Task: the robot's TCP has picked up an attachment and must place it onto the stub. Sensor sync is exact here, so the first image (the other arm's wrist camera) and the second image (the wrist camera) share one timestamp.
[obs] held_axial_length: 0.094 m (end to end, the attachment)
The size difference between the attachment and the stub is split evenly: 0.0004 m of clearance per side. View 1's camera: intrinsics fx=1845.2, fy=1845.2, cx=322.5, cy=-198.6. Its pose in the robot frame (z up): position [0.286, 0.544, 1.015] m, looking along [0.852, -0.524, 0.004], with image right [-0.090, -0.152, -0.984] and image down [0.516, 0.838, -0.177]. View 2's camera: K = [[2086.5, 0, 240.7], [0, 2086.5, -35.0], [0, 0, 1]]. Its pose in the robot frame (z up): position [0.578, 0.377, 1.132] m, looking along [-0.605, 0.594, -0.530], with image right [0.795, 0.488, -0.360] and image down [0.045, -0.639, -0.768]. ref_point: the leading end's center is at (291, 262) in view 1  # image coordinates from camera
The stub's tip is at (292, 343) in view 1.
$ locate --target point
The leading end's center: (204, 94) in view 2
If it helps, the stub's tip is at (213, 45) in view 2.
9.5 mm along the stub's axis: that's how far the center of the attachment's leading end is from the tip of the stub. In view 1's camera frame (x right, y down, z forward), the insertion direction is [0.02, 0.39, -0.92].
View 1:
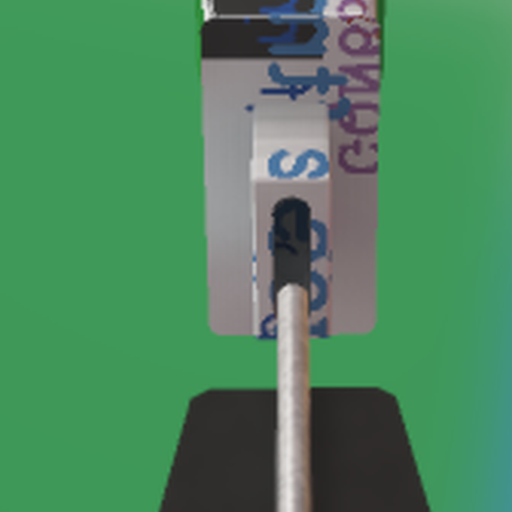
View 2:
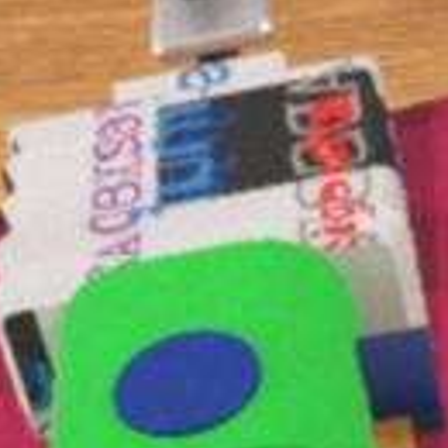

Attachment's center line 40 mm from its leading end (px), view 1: (290, 33)
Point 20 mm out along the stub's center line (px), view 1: (291, 202)
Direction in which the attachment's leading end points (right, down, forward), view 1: [0.02, 0.40, -0.92]
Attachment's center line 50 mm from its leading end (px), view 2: (215, 422)
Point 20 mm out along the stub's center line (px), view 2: (217, 149)
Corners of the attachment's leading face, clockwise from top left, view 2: (112, 82), (282, 48), (295, 106), (128, 139)
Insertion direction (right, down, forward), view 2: [-0.03, -0.47, 0.88]
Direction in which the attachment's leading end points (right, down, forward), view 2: [-0.03, -0.47, 0.88]
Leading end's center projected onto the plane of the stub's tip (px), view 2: (202, 47)
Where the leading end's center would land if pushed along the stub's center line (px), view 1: (292, 332)
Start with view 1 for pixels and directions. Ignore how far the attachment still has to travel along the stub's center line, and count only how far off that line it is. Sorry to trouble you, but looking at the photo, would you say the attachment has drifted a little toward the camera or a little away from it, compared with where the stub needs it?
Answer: toward
